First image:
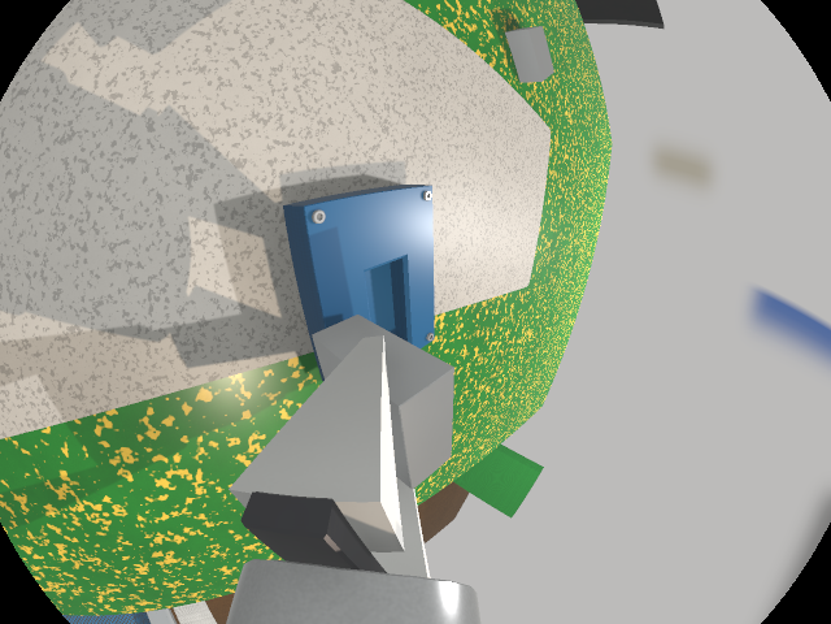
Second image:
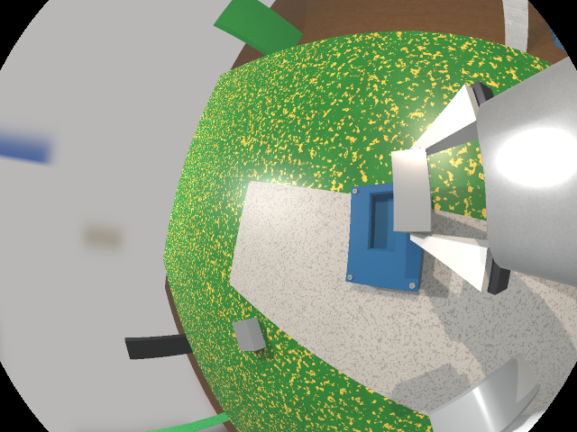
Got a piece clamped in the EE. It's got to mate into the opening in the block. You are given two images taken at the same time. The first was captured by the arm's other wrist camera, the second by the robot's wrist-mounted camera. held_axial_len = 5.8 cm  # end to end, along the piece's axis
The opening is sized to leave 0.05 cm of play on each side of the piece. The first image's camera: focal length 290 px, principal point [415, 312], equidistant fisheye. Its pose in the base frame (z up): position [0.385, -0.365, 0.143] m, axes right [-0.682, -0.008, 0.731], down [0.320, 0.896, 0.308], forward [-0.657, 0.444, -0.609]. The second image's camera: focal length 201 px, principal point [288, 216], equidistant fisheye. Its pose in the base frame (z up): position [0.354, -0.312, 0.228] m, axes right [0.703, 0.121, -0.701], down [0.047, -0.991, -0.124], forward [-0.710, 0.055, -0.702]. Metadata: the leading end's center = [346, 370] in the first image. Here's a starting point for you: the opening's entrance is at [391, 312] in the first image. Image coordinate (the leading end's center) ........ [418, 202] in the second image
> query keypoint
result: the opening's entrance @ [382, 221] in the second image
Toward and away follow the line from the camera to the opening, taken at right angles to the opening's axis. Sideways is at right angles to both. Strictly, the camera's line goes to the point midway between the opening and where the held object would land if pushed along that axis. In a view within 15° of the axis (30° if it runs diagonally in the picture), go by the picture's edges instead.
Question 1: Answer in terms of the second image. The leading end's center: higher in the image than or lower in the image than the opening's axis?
Higher
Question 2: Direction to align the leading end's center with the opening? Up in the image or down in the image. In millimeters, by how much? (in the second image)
32.7 mm down
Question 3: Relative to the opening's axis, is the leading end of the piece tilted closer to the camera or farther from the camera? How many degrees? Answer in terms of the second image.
4° farther
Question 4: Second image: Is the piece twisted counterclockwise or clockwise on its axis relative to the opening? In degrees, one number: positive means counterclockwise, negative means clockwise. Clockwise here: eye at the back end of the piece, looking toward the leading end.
0
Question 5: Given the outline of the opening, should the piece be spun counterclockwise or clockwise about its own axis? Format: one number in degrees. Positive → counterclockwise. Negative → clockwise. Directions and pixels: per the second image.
0
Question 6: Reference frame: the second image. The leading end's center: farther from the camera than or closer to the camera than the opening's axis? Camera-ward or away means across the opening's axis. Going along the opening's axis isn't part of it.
Closer
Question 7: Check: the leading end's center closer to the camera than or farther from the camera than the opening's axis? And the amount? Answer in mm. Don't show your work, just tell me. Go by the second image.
22.4 mm closer
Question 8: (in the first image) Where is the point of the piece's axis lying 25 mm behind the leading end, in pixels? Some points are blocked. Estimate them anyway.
[376, 395]
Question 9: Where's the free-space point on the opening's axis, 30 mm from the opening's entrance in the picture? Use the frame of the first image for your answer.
[433, 331]
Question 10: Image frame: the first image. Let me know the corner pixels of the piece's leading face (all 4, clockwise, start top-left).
[311, 334], [357, 314], [373, 396], [337, 418]
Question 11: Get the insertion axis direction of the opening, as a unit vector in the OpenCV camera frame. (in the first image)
[-0.73, -0.31, 0.61]
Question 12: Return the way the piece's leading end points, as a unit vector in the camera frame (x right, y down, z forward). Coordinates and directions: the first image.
[-0.69, -0.30, 0.66]
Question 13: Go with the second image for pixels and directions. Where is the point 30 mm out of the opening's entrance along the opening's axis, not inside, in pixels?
[371, 217]
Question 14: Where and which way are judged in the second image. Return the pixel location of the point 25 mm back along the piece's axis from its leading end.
[416, 197]
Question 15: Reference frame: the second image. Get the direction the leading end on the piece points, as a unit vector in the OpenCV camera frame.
[0.66, 0.09, 0.75]
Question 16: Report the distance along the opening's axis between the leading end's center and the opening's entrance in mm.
4.2 mm
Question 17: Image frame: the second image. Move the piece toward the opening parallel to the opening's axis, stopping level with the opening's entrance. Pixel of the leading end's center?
[419, 203]
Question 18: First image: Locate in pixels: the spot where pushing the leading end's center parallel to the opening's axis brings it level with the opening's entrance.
[341, 366]
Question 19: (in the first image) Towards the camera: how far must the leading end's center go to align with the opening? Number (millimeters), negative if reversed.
-11.7
